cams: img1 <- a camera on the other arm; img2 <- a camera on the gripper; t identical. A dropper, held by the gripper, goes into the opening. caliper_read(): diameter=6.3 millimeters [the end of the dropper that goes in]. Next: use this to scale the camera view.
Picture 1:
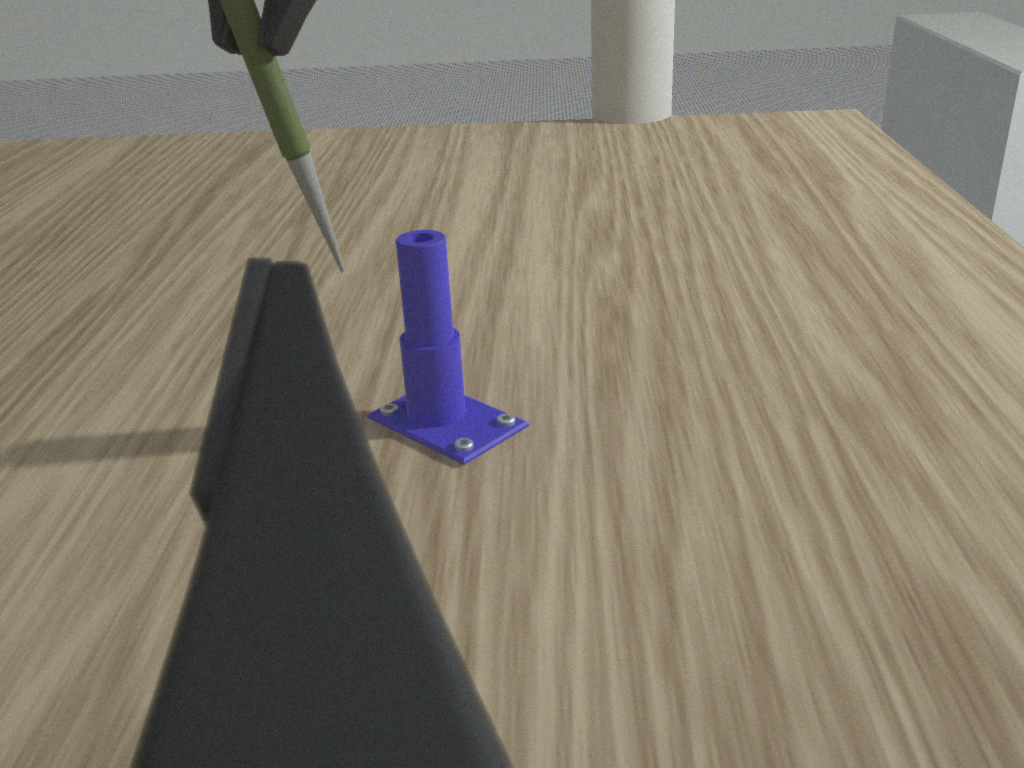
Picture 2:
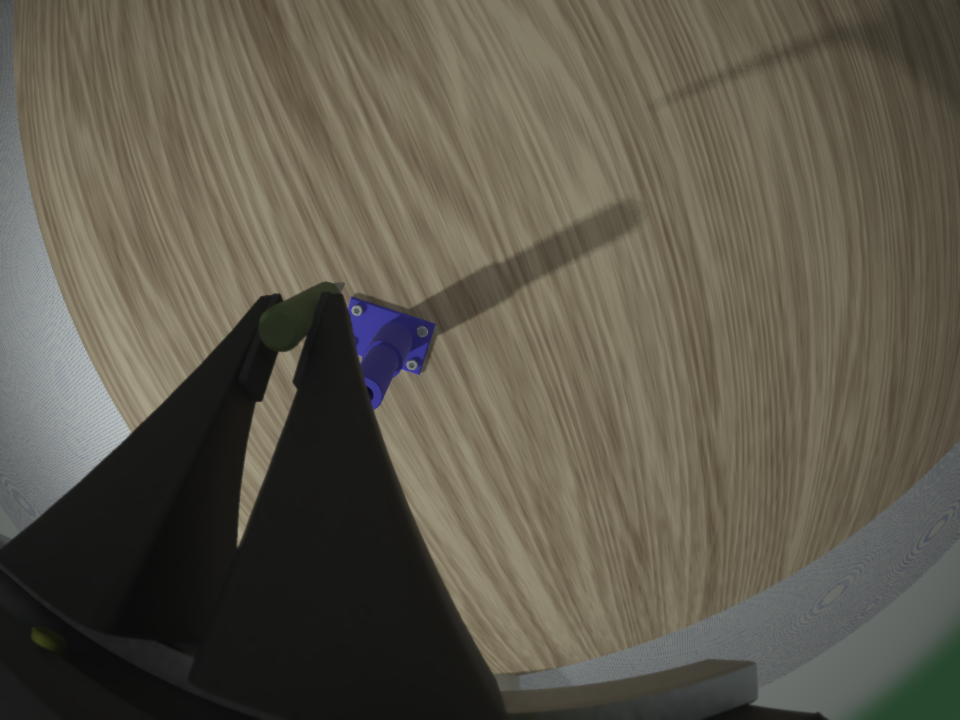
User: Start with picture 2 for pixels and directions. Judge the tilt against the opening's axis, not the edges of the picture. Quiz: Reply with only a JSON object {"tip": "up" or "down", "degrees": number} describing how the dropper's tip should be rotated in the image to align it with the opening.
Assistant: {"tip": "up", "degrees": 6}
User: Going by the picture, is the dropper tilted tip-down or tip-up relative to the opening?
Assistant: tip-down
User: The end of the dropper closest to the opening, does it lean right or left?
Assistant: It leans left.
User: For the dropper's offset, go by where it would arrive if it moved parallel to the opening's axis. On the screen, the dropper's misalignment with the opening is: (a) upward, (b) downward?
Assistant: (a) upward
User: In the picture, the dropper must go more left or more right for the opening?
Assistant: More right
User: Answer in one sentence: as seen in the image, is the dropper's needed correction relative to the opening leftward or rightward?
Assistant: Its needed correction is rightward.
